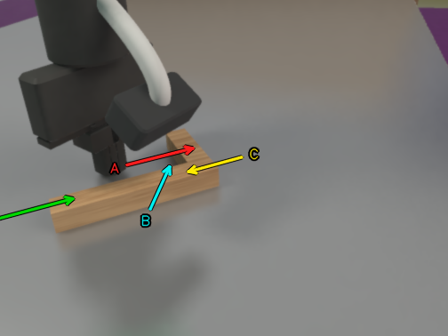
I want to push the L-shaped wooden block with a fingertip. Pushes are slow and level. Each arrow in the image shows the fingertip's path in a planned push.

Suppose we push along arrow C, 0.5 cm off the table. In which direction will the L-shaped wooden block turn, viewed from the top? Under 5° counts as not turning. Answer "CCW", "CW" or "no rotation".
no rotation
